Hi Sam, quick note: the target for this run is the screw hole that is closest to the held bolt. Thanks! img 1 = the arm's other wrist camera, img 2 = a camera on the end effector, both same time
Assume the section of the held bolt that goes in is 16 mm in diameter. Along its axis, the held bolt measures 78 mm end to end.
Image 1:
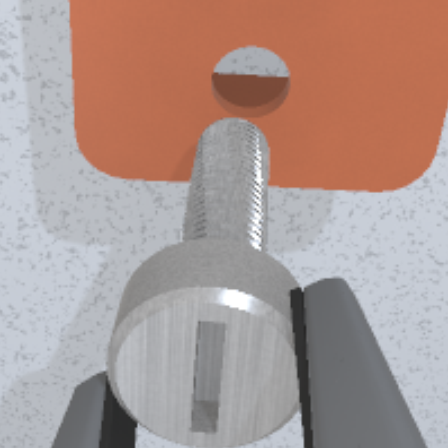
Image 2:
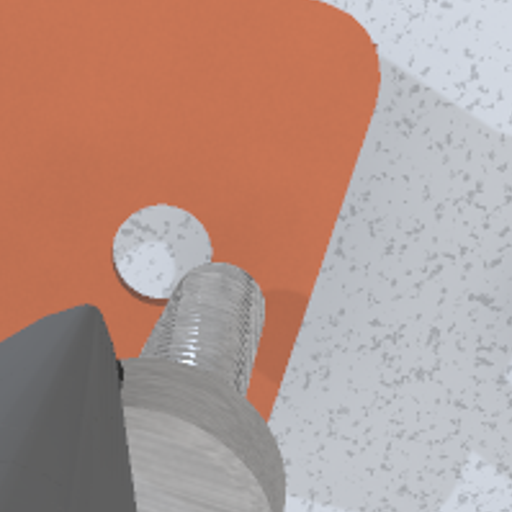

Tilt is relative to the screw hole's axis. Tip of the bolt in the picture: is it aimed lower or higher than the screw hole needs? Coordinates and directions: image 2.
higher
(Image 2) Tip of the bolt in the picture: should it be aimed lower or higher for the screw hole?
lower
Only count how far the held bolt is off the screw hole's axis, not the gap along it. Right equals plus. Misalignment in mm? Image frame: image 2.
9 mm
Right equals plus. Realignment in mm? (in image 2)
-9 mm
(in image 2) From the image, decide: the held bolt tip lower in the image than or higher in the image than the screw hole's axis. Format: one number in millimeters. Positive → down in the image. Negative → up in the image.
6
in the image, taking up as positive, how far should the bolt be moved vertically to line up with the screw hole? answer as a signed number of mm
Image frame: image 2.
+6 mm
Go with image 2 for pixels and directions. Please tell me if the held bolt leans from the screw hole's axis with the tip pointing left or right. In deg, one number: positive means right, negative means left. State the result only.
8.2
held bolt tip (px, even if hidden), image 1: [233, 150]
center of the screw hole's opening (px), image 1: [250, 83]
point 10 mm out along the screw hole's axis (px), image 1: [252, 107]
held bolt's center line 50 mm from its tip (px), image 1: [219, 275]
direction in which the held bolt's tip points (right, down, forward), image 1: [0.05, -0.56, 0.83]
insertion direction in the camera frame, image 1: [-0.02, -0.66, 0.75]
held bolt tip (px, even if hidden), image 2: [218, 307]
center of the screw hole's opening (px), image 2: [162, 256]
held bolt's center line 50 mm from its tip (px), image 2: [170, 434]
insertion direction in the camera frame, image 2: [0.02, -0.46, 0.89]
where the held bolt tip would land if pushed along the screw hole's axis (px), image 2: [216, 291]
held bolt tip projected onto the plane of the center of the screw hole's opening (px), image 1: [232, 125]
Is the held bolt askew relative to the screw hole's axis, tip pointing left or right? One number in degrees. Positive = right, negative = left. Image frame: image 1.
3.4
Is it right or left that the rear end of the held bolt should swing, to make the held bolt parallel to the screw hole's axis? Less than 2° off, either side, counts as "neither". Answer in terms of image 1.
right
